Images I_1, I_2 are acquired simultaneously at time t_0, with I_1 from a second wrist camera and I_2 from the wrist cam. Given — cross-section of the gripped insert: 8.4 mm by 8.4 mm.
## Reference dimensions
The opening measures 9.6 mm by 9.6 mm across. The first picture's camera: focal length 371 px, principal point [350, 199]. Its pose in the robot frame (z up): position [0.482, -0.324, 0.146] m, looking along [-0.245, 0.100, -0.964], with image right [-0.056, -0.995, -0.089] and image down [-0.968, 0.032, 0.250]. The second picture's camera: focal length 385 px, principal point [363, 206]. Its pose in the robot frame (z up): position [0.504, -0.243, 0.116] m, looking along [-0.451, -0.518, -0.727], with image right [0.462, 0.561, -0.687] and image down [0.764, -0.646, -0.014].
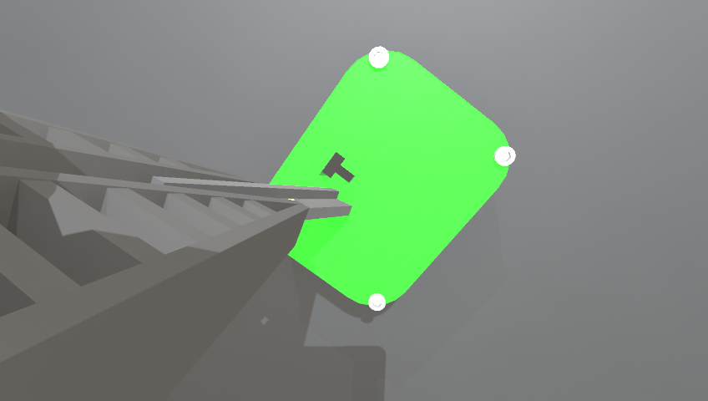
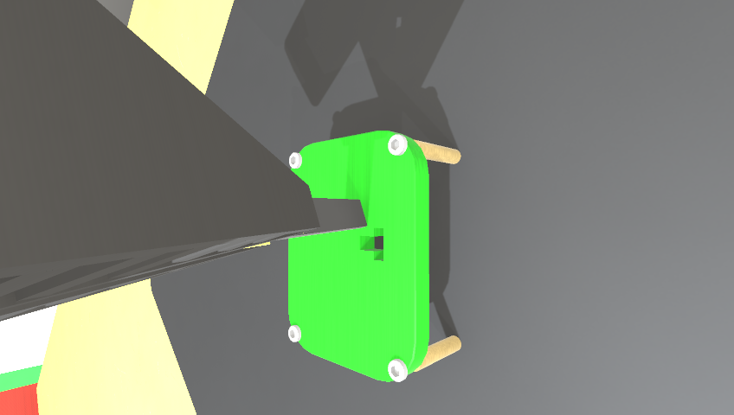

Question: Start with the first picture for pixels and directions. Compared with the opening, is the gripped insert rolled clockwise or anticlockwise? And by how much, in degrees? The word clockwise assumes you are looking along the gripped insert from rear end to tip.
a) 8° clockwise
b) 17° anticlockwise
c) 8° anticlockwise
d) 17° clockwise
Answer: b
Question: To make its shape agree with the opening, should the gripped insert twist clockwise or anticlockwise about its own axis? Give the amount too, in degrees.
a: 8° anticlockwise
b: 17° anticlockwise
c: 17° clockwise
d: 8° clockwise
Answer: c
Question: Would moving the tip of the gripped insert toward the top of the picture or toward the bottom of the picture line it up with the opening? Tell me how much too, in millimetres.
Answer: up, 10.2 mm
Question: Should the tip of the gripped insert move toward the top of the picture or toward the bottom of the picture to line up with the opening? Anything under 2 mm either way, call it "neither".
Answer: up
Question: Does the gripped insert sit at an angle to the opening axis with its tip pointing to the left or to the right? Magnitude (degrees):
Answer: right, 17°
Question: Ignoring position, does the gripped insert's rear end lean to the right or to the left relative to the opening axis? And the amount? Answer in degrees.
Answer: left, 17°
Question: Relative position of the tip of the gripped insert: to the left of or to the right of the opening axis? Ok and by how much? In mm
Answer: right, 0.2 mm
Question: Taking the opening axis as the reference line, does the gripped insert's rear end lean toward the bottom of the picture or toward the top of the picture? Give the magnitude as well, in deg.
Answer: up, 13°
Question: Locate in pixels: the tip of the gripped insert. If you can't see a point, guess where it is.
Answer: [339, 205]
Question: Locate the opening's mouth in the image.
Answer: [339, 172]
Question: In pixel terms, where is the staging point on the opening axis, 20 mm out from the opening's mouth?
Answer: [330, 186]
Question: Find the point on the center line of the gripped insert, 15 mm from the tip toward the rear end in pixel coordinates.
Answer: [318, 206]
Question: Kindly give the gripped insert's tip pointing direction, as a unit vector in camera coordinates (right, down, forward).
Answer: [0.37, 0.00, 0.93]
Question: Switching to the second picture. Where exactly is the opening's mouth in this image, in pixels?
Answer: [371, 243]
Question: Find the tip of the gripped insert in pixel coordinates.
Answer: [351, 216]
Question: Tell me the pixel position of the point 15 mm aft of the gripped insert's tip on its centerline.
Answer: [329, 218]
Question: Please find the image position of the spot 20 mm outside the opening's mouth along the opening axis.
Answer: [319, 248]
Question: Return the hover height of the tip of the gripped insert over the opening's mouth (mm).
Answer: 2.1 mm
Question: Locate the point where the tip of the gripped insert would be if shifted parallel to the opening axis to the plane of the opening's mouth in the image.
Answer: [356, 216]
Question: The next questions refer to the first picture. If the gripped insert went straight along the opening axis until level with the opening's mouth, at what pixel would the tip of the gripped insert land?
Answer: [340, 203]
